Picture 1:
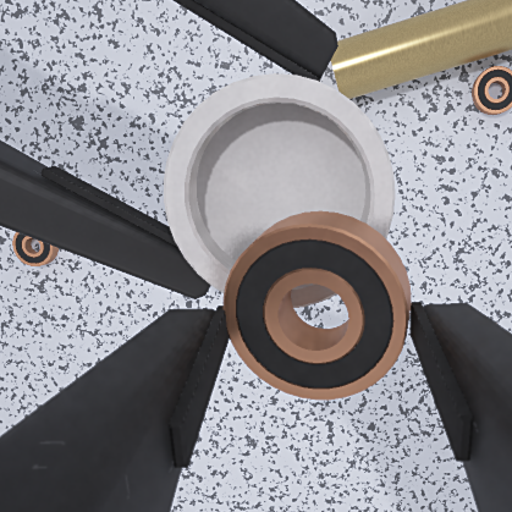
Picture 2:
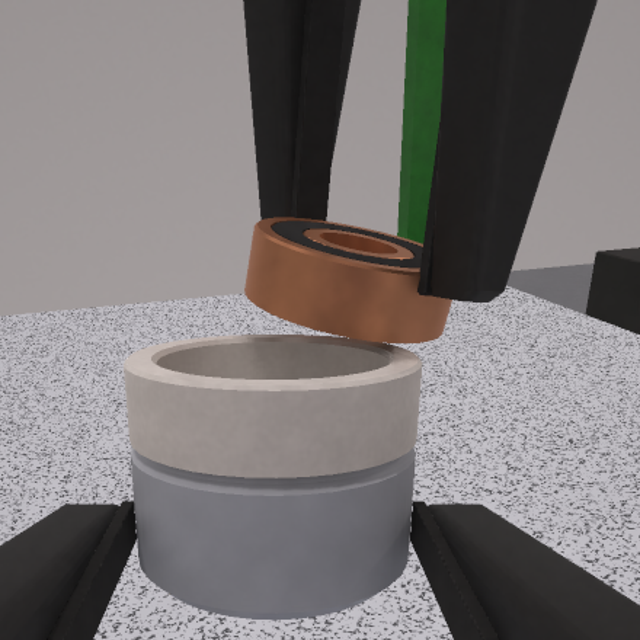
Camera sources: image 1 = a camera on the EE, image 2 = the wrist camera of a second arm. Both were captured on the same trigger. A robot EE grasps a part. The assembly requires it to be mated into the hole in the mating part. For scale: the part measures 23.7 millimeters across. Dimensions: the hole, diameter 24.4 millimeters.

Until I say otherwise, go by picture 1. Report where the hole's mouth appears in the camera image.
[280, 198]
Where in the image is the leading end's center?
[323, 298]
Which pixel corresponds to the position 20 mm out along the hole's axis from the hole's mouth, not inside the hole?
[275, 221]
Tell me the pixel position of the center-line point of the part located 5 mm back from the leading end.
[316, 311]
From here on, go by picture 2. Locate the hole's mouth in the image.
[272, 355]
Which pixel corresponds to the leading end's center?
[344, 308]
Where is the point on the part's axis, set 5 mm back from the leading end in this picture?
[353, 264]
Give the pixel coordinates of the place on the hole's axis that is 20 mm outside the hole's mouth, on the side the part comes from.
[272, 142]
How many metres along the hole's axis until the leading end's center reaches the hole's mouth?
0.0036 m
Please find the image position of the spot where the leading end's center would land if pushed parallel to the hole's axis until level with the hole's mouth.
[343, 338]
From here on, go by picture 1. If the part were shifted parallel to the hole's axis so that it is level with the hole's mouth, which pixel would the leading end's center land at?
[322, 291]
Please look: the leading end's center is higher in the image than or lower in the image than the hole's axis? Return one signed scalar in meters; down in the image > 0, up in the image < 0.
0.0128
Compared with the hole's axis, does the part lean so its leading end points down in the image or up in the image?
up
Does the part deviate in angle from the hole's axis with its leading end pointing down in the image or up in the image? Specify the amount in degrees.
up, 4°
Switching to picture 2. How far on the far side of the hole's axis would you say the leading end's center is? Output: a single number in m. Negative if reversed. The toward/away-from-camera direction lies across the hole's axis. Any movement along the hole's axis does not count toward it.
0.0116
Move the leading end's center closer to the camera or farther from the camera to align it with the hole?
closer
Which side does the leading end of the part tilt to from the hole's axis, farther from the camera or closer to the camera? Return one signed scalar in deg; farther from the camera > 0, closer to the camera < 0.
8
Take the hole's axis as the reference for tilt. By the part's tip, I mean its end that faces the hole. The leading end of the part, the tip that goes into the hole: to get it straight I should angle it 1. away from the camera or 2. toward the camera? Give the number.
2
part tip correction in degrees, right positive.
11
